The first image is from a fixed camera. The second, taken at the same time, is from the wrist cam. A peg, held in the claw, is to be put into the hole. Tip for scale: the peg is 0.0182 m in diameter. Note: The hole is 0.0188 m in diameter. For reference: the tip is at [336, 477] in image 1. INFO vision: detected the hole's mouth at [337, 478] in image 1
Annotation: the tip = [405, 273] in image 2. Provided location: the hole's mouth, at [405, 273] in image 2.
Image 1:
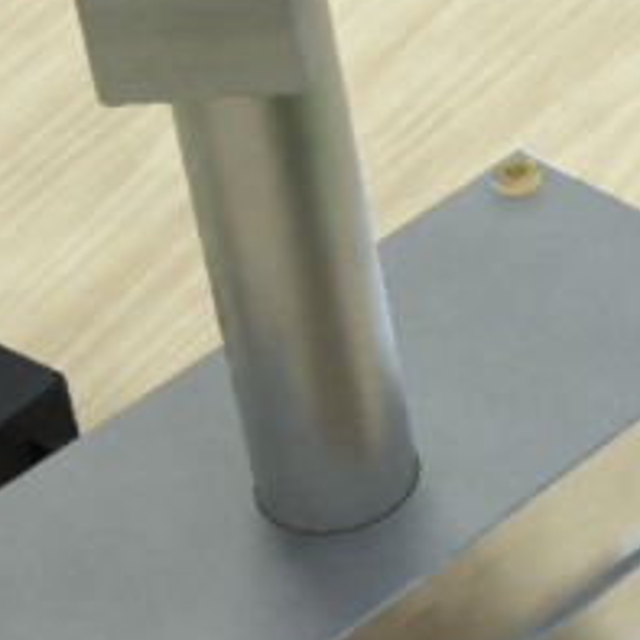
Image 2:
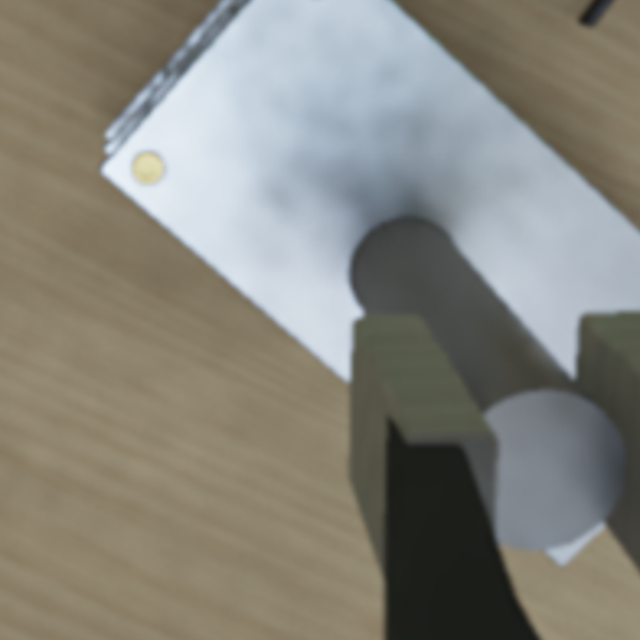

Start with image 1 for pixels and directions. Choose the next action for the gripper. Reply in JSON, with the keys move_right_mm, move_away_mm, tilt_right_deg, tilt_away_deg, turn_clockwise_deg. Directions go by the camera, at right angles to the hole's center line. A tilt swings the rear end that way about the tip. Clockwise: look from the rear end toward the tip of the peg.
{"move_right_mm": 0.0, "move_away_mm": 0.0, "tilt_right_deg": 0, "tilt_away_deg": 0, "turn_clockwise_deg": 0}

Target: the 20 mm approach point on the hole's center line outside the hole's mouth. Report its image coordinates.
[308, 337]

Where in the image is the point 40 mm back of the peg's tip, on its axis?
[277, 188]

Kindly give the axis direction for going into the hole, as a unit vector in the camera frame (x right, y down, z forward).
[0.10, 0.85, 0.52]

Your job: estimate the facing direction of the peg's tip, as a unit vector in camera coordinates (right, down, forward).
[0.10, 0.85, 0.52]

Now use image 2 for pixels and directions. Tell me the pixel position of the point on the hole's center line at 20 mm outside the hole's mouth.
[428, 307]

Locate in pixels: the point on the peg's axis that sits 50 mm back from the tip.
[472, 371]

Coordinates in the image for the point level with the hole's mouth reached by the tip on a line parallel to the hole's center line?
[405, 273]

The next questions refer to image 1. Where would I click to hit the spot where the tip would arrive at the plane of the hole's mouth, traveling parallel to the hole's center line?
[337, 478]

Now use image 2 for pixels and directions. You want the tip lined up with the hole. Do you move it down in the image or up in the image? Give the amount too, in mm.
0 mm
